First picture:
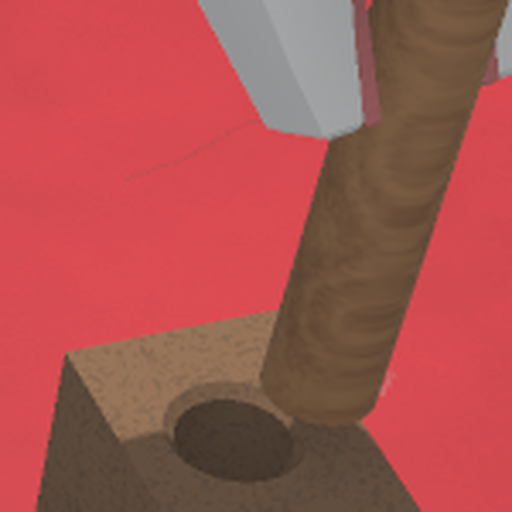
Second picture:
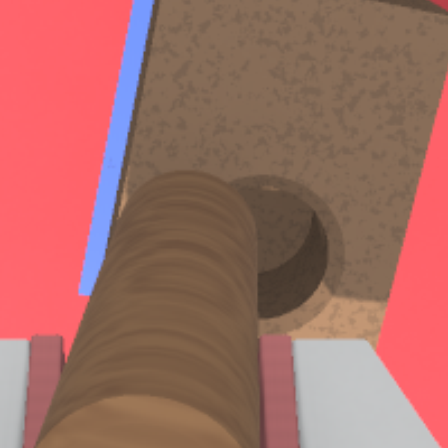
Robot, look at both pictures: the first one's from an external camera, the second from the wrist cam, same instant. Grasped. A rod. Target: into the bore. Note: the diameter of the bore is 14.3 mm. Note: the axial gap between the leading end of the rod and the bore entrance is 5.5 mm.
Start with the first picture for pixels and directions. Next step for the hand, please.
Tilt the rod's back end 2.6° left, pivoting on its leading end. Shift the rod 8.0 mm left and 3.1 mm toward the camera. Then slide it straight in.
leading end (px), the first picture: (316, 393)
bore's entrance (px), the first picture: (236, 431)
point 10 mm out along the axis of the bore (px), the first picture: (251, 366)
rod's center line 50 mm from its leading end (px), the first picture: (429, 35)
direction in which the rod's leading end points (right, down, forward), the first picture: [-0.12, 0.63, 0.77]
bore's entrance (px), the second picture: (261, 257)
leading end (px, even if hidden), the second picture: (186, 236)
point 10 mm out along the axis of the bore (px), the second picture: (267, 284)
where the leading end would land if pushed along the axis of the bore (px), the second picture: (185, 223)
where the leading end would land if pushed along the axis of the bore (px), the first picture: (307, 429)
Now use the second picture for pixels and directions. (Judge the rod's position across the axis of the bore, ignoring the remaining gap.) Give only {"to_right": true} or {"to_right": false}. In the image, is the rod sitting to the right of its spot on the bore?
{"to_right": false}
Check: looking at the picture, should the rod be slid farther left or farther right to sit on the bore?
Farther right
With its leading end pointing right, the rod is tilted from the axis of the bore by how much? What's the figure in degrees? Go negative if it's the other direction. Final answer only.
3.2
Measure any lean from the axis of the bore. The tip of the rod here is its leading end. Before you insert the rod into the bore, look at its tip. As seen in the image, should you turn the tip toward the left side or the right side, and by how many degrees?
The left side, 3.2 degrees
